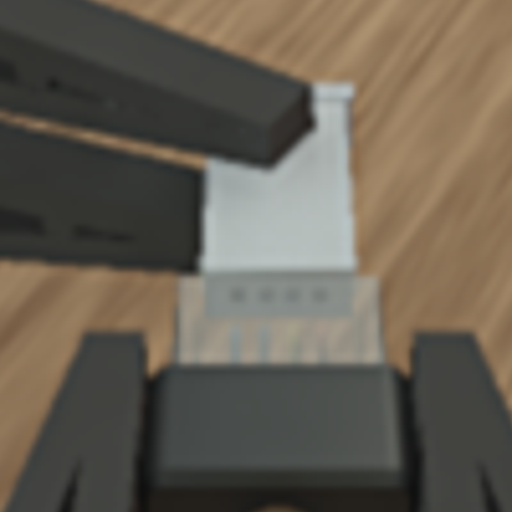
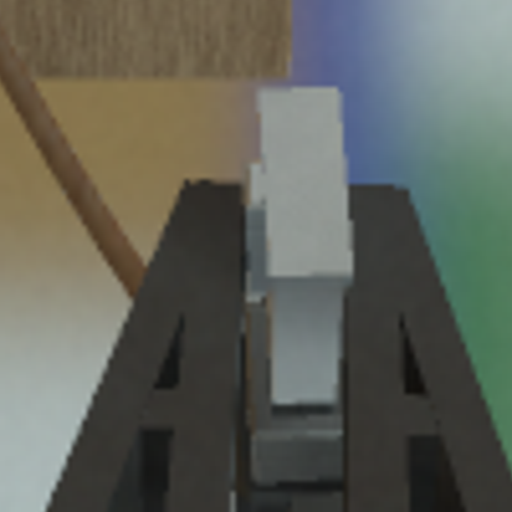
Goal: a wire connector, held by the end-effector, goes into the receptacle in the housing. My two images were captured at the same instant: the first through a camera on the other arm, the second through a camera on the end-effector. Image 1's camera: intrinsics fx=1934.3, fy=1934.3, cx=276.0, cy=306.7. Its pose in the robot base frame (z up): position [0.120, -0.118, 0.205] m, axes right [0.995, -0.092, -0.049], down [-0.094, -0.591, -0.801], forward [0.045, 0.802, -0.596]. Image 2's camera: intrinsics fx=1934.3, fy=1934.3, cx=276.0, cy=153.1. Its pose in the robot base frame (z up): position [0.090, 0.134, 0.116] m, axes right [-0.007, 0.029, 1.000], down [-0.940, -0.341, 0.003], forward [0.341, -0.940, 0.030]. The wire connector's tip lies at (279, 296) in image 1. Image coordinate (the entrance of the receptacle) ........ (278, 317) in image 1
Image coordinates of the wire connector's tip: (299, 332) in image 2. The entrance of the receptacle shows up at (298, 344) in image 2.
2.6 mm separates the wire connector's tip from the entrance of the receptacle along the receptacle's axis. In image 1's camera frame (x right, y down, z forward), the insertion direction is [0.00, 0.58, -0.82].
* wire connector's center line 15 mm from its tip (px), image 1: (278, 188)
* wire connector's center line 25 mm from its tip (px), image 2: (304, 195)
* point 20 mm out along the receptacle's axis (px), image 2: (302, 241)
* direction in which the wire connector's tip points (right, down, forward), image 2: [0.00, 0.42, 0.91]
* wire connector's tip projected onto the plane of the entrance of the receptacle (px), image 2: (298, 344)
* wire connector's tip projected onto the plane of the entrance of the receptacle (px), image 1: (279, 317)

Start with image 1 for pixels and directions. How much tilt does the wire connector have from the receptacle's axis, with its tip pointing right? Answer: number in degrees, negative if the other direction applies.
0.1

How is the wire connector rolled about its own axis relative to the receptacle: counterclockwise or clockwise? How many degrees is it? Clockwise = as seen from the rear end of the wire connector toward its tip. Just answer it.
0.0°

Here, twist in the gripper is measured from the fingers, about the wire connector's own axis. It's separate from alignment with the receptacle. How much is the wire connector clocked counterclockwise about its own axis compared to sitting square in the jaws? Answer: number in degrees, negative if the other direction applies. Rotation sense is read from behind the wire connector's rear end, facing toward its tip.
4.8

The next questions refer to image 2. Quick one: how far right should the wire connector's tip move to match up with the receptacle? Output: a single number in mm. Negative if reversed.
0
